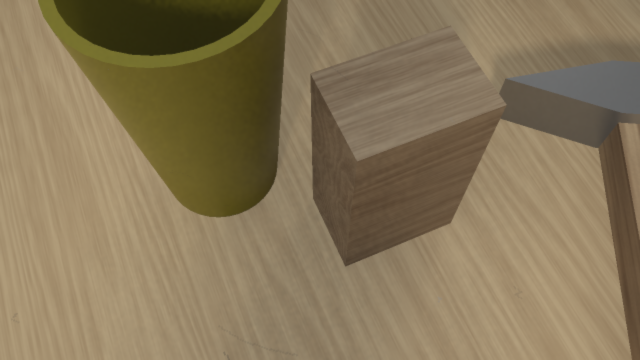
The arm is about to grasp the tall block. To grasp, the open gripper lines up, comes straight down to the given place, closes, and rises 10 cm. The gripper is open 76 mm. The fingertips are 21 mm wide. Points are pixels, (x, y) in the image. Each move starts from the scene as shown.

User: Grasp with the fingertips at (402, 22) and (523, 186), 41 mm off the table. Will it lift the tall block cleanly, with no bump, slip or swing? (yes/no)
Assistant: no

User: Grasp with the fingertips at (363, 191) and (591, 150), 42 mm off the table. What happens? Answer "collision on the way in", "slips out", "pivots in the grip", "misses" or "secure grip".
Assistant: collision on the way in

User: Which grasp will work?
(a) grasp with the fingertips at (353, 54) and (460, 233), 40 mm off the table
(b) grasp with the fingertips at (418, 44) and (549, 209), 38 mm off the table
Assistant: (a)

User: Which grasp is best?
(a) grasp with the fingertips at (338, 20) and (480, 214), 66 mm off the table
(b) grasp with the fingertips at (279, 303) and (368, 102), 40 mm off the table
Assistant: (a)
